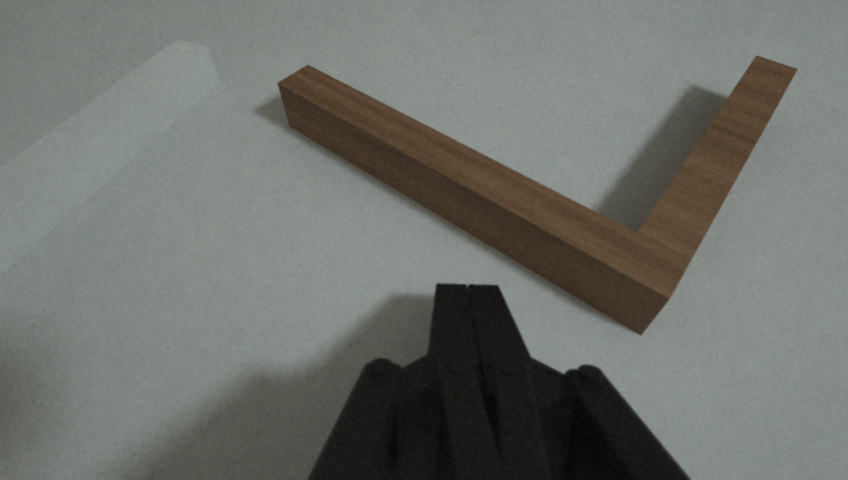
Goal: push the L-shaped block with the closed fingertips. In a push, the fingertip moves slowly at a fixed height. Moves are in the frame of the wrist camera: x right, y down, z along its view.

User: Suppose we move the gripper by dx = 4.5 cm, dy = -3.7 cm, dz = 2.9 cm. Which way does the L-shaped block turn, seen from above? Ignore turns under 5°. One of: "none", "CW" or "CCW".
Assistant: CCW

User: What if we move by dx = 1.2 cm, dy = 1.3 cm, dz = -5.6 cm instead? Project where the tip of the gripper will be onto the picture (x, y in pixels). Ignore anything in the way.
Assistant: (553, 438)

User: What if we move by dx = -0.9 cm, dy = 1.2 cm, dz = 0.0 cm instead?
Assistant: (434, 359)

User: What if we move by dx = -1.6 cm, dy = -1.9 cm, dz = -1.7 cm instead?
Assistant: (409, 258)
